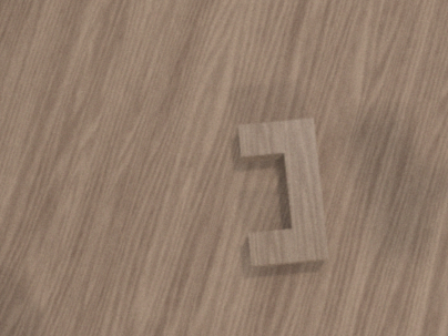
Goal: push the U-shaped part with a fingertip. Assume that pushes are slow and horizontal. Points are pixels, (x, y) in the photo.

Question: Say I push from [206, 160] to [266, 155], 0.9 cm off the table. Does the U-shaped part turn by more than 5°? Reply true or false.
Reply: true
